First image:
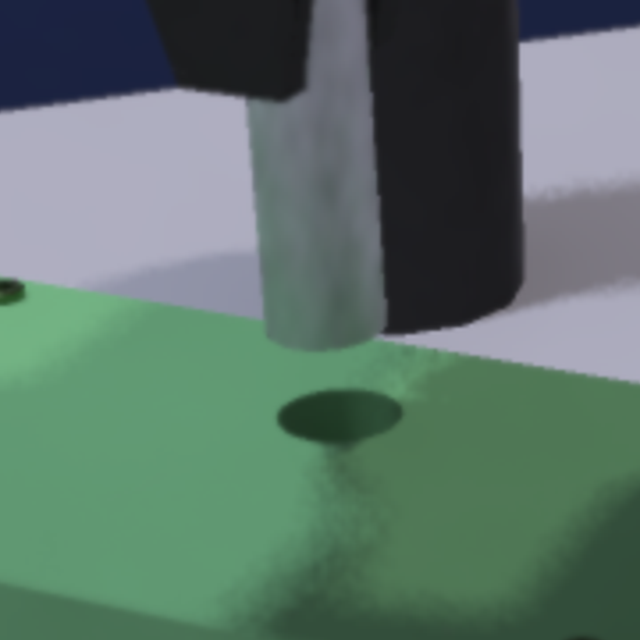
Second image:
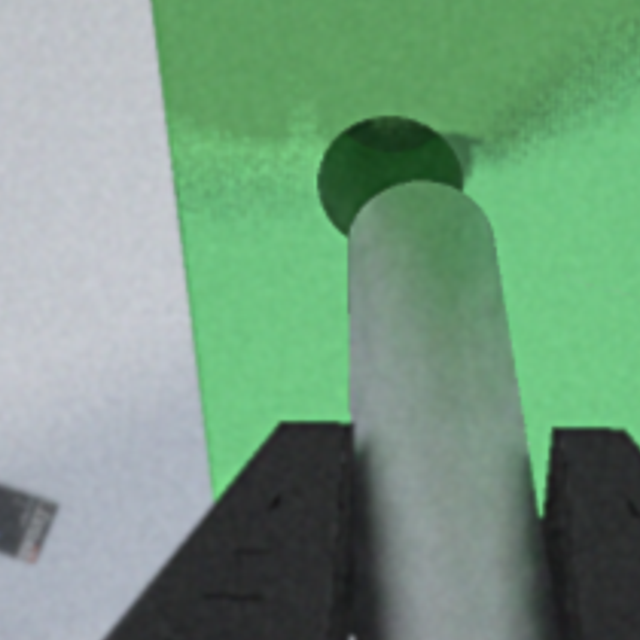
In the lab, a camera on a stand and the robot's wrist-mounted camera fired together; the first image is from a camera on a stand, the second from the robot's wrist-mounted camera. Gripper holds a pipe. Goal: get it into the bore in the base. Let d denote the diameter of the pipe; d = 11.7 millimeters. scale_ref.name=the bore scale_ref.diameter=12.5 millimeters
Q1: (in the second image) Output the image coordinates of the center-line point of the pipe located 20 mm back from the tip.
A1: [435, 406]
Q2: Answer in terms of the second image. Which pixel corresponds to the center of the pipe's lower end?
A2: [421, 250]
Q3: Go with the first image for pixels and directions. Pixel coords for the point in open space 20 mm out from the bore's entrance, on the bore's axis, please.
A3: [330, 226]
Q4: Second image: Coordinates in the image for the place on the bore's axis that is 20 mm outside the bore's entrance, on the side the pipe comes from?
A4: [389, 319]
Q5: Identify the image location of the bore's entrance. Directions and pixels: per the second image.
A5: [390, 186]
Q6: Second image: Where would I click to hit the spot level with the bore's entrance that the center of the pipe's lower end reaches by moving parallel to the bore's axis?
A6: [419, 183]
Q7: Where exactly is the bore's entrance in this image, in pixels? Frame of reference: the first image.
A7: [339, 415]
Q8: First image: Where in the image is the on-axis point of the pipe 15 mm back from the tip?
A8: [314, 182]
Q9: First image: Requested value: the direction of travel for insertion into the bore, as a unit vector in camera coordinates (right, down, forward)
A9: [0.01, 0.94, 0.33]
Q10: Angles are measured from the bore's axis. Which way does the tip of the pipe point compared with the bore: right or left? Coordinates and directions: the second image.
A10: Left
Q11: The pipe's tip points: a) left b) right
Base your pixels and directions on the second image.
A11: a
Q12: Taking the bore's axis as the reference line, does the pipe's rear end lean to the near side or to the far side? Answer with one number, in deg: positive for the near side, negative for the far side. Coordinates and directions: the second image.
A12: 0
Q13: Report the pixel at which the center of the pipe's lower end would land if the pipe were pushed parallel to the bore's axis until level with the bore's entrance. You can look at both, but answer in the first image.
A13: [330, 425]
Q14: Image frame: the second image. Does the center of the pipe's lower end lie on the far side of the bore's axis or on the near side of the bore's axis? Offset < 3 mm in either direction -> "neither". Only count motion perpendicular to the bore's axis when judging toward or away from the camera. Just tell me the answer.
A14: neither
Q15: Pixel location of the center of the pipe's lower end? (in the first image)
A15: [325, 325]
